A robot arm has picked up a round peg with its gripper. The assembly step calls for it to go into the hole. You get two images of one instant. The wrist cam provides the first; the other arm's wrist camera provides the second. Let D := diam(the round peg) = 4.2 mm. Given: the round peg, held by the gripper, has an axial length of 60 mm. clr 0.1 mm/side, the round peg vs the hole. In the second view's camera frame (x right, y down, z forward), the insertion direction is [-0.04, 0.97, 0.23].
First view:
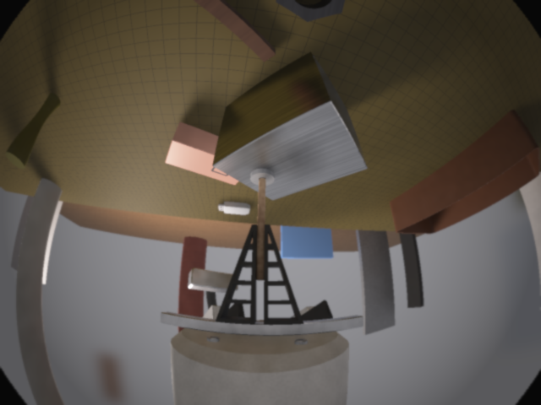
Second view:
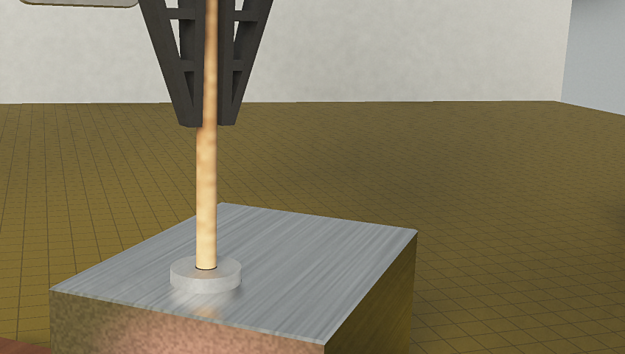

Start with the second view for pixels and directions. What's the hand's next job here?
It's lined up and straight, so push it straight in.
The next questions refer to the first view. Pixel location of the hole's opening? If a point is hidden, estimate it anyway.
x=262, y=179
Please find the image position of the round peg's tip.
x=262, y=179
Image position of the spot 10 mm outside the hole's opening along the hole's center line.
x=261, y=193
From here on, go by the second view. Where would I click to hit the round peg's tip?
x=206, y=265
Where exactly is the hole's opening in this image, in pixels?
x=206, y=266
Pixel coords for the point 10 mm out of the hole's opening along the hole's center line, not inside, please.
x=206, y=220
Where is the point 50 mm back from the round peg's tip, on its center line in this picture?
x=207, y=23
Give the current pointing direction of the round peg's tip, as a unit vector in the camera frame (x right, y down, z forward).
[-0.04, 0.97, 0.22]
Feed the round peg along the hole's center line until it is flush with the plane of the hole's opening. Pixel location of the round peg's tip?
x=206, y=266
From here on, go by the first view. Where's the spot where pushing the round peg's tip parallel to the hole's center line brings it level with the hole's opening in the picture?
x=262, y=179
